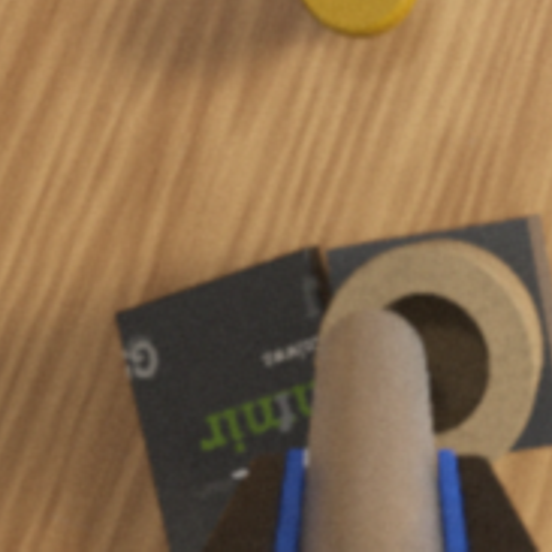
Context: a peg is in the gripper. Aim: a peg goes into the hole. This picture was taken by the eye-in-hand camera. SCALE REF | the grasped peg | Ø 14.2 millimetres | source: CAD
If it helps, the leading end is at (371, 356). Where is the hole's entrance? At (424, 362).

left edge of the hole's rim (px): (358, 361)
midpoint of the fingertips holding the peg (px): (371, 473)
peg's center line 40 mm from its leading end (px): (371, 528)

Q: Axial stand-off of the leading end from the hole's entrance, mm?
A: Can't tell exactly from nearly end-on: roughly 0 to 11 mm. A side view would help.
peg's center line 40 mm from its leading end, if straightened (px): (307, 403)
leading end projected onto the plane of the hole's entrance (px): (380, 348)

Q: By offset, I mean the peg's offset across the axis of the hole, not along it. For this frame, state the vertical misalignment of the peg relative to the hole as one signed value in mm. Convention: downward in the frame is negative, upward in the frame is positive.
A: +1.7 mm

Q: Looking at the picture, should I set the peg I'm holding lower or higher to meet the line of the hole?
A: lower

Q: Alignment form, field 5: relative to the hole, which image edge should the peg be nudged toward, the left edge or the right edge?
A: Right edge

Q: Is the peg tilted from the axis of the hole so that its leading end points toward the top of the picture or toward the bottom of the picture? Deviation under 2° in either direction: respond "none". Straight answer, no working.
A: up

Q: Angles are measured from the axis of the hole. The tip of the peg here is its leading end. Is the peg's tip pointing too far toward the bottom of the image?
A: No

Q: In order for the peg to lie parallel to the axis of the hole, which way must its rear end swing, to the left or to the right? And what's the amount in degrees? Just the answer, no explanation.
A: left, 9°

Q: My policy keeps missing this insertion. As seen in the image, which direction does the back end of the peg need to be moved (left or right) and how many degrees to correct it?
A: Left, 9 degrees
